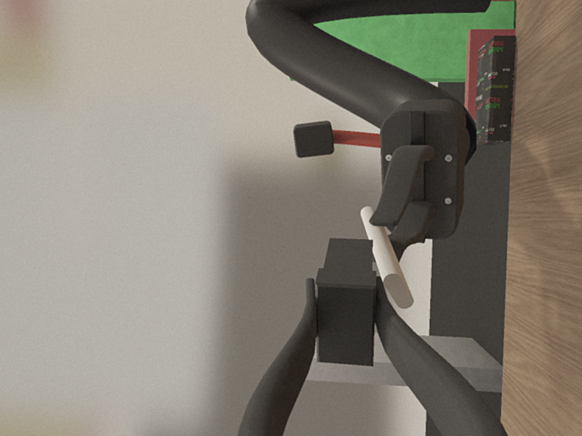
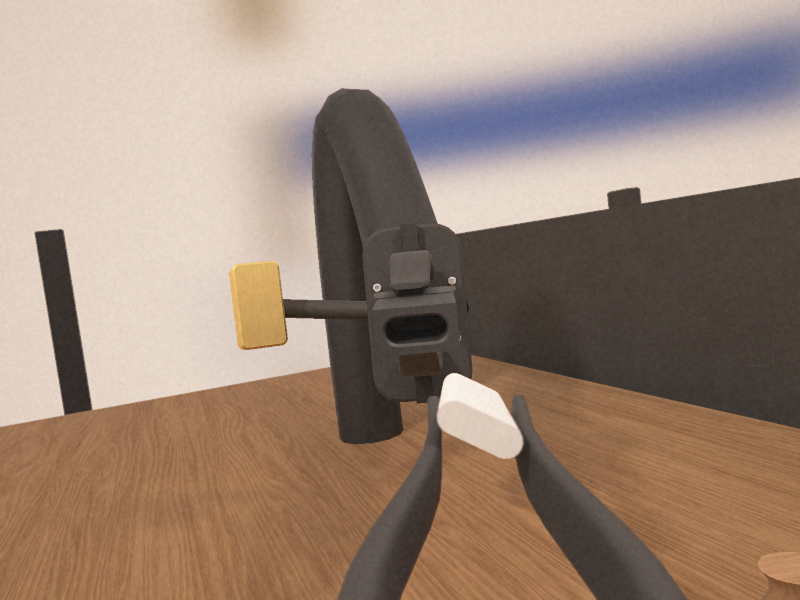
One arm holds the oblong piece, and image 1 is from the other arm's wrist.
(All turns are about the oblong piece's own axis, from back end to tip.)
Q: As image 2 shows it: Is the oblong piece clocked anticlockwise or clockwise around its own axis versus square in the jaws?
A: clockwise

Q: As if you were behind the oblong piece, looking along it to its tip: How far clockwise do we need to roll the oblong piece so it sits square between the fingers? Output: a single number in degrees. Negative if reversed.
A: -26

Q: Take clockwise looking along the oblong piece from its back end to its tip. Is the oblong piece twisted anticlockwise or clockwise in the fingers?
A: clockwise

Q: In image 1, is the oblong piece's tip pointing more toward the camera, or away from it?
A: toward
